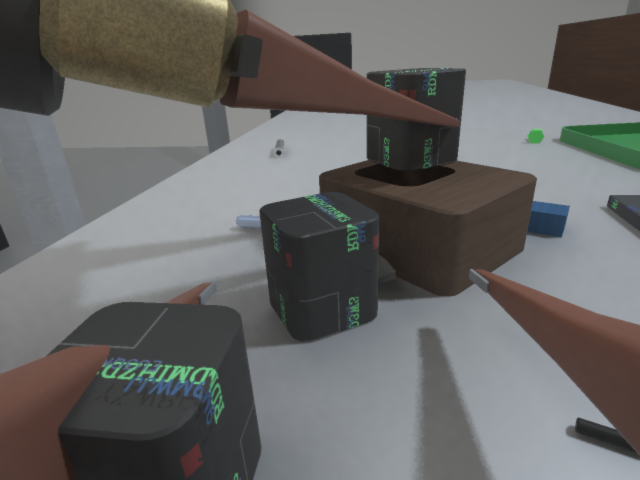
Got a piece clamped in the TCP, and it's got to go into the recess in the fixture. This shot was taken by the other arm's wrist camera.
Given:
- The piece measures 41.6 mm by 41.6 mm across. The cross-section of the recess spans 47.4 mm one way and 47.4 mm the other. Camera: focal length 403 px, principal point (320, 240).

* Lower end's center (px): (410, 159)
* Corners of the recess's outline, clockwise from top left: (346, 172), (398, 157), (463, 170), (410, 189)
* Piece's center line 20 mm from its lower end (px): (412, 124)
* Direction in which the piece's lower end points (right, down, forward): [0.05, 0.91, 0.42]
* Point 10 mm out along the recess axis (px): (404, 154)
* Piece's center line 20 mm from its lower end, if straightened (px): (412, 124)
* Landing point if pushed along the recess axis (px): (410, 169)
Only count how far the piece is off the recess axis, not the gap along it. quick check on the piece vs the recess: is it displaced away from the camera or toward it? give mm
away from the camera, 4.3 mm
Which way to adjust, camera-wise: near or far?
Near.
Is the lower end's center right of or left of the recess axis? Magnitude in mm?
3.4 mm right
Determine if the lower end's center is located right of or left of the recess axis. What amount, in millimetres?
3.4 mm right
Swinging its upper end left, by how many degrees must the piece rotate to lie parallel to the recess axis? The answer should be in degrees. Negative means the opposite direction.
0
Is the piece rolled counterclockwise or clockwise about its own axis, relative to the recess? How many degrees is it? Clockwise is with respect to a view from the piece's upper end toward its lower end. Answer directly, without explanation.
14° clockwise
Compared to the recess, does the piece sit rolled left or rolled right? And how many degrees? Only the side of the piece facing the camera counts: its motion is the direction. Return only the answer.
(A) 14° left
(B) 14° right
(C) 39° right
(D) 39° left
A
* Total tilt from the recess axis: 0°
